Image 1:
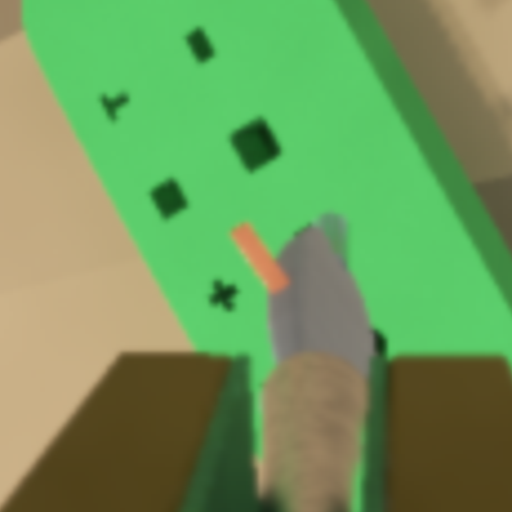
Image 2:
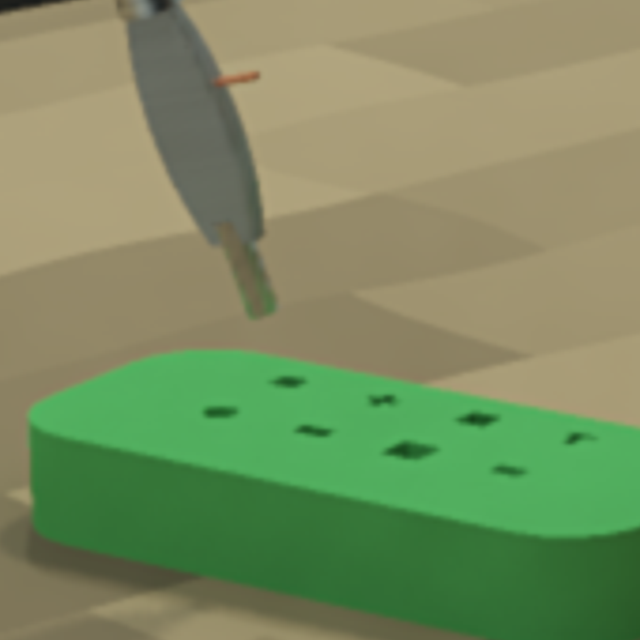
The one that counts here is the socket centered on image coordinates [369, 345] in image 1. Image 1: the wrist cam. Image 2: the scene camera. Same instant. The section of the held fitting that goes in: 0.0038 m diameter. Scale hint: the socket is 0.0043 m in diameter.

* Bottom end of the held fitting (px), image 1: (331, 229)
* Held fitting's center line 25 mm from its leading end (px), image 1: (322, 330)
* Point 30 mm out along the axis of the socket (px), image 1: (278, 437)
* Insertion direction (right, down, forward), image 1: [0.26, -0.15, 0.96]
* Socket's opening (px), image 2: (219, 411)
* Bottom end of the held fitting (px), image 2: (264, 312)
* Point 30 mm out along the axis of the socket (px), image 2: (212, 161)
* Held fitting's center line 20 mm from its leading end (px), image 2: (204, 149)
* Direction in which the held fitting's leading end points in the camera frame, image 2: [0.31, 0.91, 0.29]
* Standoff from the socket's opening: 1.7 cm
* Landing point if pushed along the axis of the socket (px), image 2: (268, 454)
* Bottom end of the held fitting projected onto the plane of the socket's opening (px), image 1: (378, 202)
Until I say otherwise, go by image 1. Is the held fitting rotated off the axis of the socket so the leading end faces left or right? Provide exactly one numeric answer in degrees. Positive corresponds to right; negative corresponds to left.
-16.5
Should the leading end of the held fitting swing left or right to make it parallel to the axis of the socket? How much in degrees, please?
16.5° right
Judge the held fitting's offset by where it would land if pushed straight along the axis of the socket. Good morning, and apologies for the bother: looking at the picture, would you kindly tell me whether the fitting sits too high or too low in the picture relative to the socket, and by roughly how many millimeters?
Too high, by 17 mm
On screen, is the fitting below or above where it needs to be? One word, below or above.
above
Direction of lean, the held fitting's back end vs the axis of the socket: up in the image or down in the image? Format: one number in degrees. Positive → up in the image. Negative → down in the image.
-7.1
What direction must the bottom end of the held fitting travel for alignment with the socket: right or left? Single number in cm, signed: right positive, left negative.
-0.1
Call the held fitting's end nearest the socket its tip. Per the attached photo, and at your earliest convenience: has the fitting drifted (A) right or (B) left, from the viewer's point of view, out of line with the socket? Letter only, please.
A
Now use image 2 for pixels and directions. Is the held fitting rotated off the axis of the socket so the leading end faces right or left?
Right
